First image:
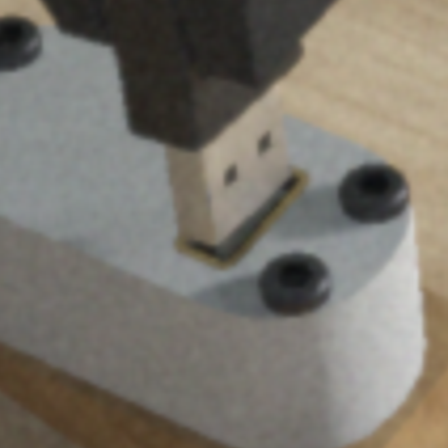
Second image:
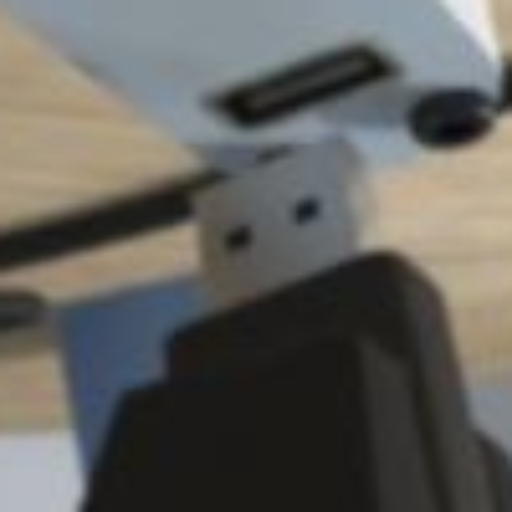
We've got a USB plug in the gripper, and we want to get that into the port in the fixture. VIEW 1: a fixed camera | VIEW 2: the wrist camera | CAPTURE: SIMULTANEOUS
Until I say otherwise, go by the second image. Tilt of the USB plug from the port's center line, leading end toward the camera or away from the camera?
away

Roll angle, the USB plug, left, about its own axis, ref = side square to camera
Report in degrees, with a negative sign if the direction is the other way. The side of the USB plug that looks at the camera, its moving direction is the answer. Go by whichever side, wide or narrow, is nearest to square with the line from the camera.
25

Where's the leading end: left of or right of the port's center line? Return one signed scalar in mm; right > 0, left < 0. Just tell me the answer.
-2

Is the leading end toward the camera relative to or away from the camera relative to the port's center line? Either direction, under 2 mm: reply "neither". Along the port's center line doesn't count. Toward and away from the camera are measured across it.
away

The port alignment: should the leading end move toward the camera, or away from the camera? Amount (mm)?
toward, 4 mm

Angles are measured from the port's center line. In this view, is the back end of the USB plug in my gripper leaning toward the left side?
No

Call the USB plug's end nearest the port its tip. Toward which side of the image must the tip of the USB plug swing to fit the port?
Right

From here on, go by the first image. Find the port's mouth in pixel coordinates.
[242, 211]

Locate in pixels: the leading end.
[235, 205]

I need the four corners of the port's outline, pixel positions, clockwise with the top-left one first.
[258, 160], [303, 178], [226, 264], [181, 244]

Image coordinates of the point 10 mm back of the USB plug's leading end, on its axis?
[220, 113]

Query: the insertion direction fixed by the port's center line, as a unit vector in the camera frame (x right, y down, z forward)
[0.07, 0.83, 0.55]

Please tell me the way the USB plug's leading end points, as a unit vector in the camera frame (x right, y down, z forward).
[0.12, 0.90, 0.41]

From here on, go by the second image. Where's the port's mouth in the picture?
[302, 88]

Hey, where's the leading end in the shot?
[279, 176]

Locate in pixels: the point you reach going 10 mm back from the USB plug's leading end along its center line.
[297, 289]

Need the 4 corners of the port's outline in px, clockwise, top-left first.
[208, 100], [365, 42], [397, 73], [244, 129]

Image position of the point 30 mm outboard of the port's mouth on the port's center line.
[350, 486]

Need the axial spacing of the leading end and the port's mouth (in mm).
5 mm

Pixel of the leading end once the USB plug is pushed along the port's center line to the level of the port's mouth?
[273, 117]

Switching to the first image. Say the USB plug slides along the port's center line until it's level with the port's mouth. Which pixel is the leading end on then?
[240, 245]
